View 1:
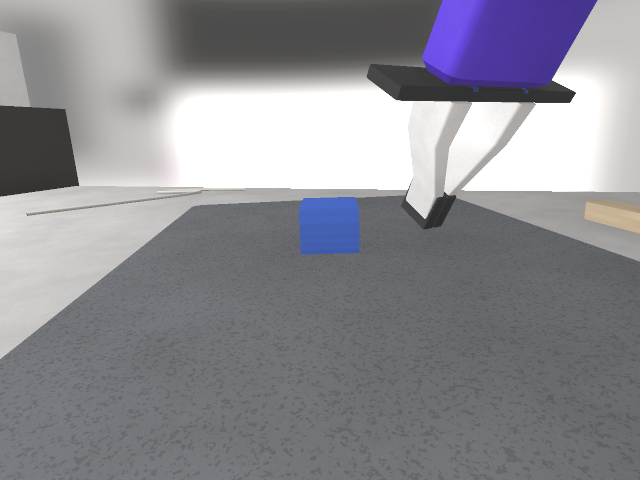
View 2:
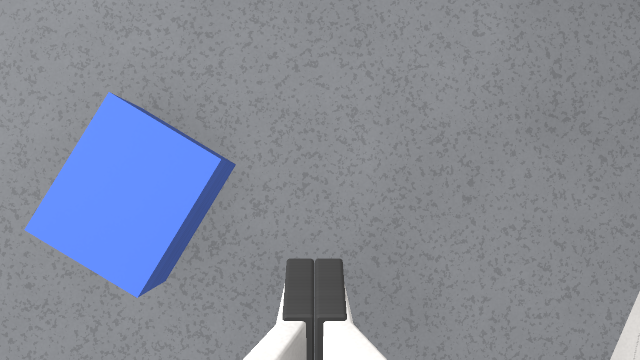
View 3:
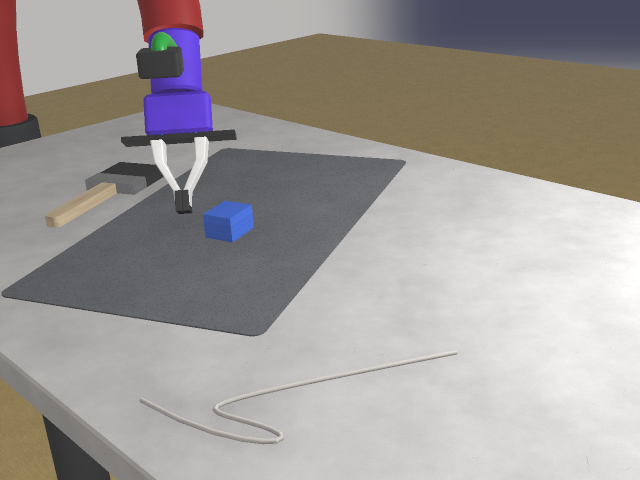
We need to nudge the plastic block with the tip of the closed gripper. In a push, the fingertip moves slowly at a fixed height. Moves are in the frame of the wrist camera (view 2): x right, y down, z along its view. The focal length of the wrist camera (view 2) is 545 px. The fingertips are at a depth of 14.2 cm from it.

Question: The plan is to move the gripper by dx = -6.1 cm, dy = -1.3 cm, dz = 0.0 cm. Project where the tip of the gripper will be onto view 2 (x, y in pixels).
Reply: [81, 242]

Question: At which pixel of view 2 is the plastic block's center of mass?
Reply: [139, 194]

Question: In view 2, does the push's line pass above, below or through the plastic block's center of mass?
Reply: Below it

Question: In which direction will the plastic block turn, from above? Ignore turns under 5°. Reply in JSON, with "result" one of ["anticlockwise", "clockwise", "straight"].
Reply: {"result": "clockwise"}
